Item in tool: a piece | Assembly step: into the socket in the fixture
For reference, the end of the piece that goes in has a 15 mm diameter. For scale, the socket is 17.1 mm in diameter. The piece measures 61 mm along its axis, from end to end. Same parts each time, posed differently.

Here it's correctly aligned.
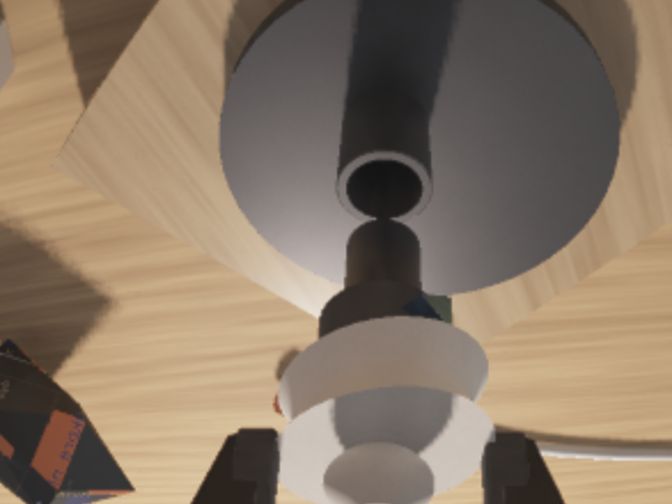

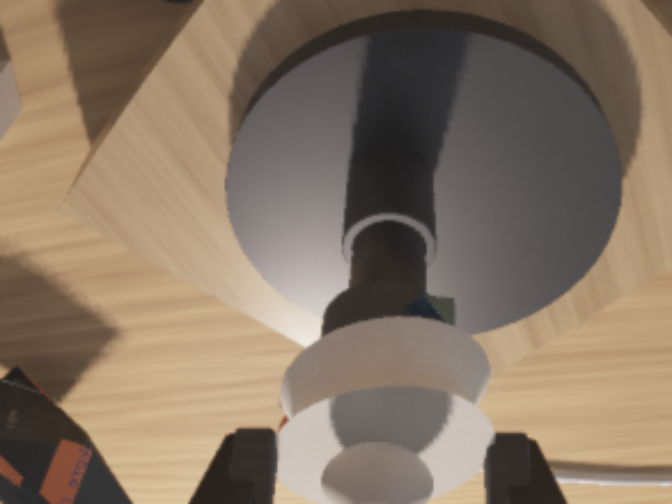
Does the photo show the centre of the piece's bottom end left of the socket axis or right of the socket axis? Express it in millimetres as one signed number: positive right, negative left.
0.0
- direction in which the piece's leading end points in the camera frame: [0.06, -0.79, 0.61]

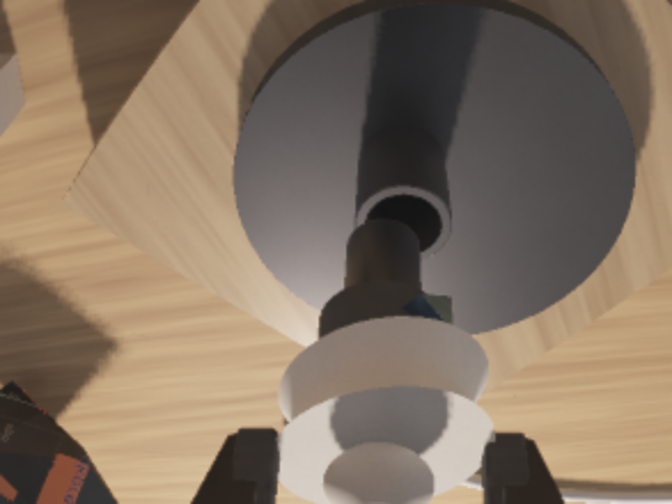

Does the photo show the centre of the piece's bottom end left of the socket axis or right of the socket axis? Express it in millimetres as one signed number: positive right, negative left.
-4.3
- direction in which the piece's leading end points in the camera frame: [0.03, -0.79, 0.61]
